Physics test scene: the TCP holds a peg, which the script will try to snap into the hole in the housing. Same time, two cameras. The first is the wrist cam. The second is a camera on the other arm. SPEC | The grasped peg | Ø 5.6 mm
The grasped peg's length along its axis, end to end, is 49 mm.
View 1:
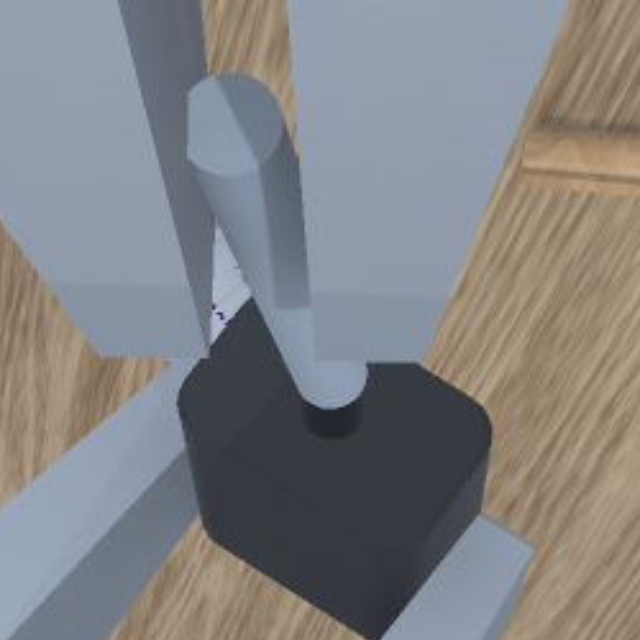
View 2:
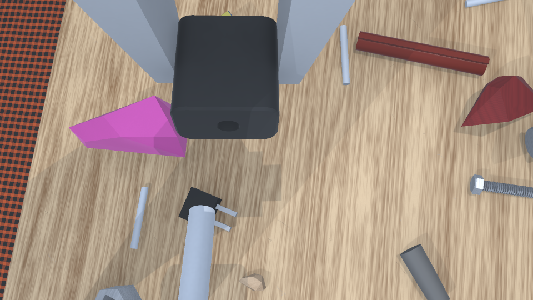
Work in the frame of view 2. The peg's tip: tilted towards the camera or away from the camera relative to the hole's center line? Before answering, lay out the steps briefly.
If it were straight, the peg would be seen about 74° from end-on
It's seen about 63° from end-on
Its back end leans 74 - 63 = 11° towards the camera, so its tip points away from the camera
So: away

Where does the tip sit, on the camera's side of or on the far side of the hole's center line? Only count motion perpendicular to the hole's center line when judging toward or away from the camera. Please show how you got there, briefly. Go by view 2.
View 2: tip at (202, 211), hole at (228, 126)
View 1: tip at (330, 372), hole at (331, 409)
Let g be the gap along the axis, d the offset away from view 2's camera, and s the offset to the right in view 2
s ≈ -5.2 mm
In view 2 it looks 18.6 mm out along the axis: 0.89 g + 0.45 d + 0.01 s = 18.6
In view 1 it looks 0.0 mm across the axis (right is positive): 0.65 d - 0.76 s = 0.0
Solving: g = 24.0 mm, d = -6.1 mm
So: camera's side

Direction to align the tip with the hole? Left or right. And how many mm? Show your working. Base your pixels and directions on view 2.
Tip at (202, 211), hole at (228, 126)
Gap along the axis ≈ 24.1 mm
Pushed straight in, it lands at (207, 113)
Its miss has a component of 21.4 px left
Scale that way ≈ 4.09 px/mm
Offset = 21.4 / 4.09 = 5.2 mm
So: right, 5.2 mm

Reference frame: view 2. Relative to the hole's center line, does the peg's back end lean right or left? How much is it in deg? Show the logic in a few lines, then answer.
Tip at (202, 211)
10 mm back along its center line: (197, 255)
If it were straight, that would be at (200, 258)
The difference has a component of 2.1 px left
At about 4.93 px/mm, that's 2.1 / 4.93 = 0.4 mm
Its back end leans asin(0.4 / 10) = 2° that way, so its tip points right
So: left, 2°
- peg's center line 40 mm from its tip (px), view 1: (255, 188)
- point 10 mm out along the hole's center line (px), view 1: (330, 359)
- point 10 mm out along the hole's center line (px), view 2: (227, 162)
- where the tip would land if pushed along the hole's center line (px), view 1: (334, 492)
